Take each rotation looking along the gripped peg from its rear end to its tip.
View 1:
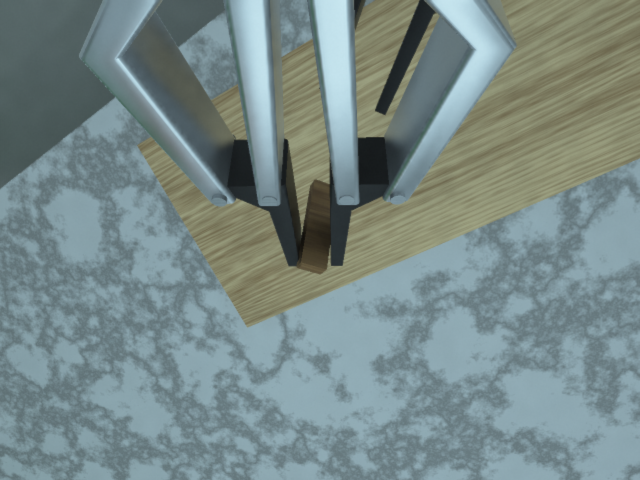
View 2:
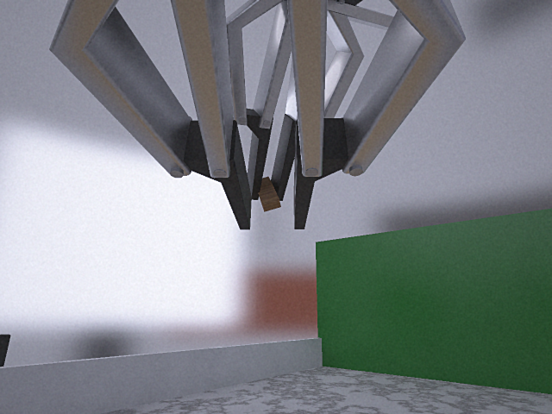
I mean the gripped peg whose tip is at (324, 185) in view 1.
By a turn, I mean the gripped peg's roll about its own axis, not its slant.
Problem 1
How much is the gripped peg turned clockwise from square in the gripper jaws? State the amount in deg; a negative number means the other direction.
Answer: +24
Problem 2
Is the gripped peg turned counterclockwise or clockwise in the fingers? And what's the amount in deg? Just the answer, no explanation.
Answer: clockwise, 24°
